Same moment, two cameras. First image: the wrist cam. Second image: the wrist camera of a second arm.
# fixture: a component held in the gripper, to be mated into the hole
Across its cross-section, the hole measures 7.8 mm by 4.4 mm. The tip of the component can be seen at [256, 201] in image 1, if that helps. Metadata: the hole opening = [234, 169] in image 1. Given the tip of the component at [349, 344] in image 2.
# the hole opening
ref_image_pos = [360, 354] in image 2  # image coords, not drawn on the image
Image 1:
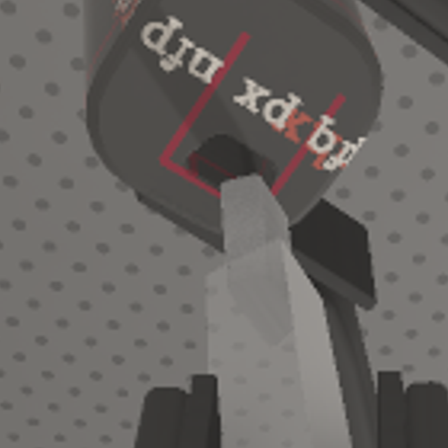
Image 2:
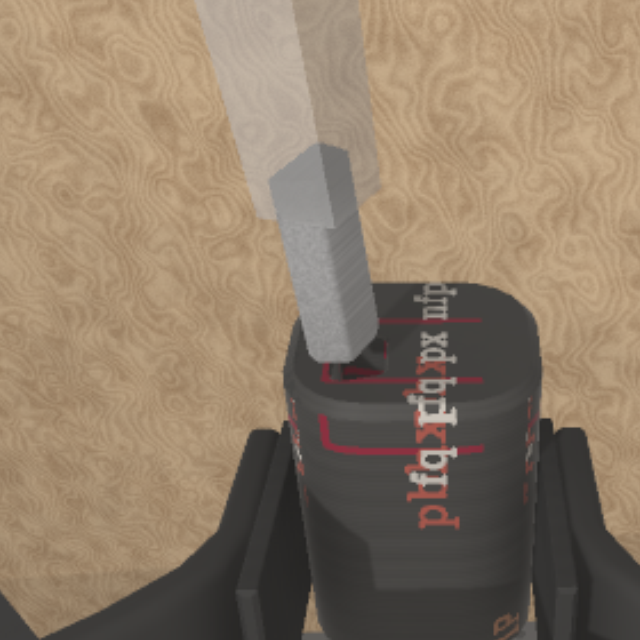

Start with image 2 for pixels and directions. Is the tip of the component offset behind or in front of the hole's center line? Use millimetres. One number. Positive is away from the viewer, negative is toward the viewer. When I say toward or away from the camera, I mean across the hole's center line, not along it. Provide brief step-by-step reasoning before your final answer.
Image 2: tip at [349, 344], hole at [360, 354]
Image 1: tip at [256, 201], hole at [234, 169]
Let g be the gap along the axis, d the offset away from image 2's camera, and s the offset to the right in image 2
s ≈ -0.9 mm
In image 2 it looks 0.8 mm out along the axis: 0.85 g + 0.52 d = 0.8
In image 1 it looks 1.3 mm across the axis (right is positive): -0.81 d + 0.59 s = 1.3
Solving: g = 2.3 mm, d = -2.3 mm
=> -2.3

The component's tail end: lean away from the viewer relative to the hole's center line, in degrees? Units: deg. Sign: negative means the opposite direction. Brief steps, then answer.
Tip at [349, 344]
20 mm back along its center line: [298, 98]
If it were straight, that would be at [326, 94]
The difference has a component of 0.7 px toward the viewer
At about 5.02 px/mm, that's 0.7 / 5.02 = 0.1 mm
Its tail end leans asin(0.1 / 20) = 0° that way
=> 0

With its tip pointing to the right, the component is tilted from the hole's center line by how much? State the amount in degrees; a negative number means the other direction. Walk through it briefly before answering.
Tip at [349, 344]
20 mm back along its center line: [298, 98]
If it were straight, that would be at [326, 94]
The difference has a component of 27.5 px to the left
At about 14.48 px/mm, that's 27.5 / 14.48 = 1.9 mm
Its tail end leans asin(1.9 / 20) = 5° that way, so its tip points to the right
=> 5

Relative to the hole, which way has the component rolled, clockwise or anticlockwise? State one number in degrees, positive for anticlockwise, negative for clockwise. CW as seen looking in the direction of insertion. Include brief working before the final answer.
Across its tip, its midline runs from [333, 341] to [365, 347]
Matched to the hole, that would run from [330, 346] to [367, 343]
So it's rolled about 26° clockwise
=> -26

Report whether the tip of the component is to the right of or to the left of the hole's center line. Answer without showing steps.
Left
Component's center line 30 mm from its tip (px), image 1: [280, 432]
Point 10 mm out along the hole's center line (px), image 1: [244, 226]
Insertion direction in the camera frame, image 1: [-0.16, -0.67, 0.73]
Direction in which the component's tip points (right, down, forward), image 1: [-0.12, -0.73, 0.67]
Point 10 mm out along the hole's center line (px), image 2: [350, 245]
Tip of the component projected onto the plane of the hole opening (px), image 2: [351, 369]
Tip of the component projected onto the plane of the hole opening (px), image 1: [253, 188]
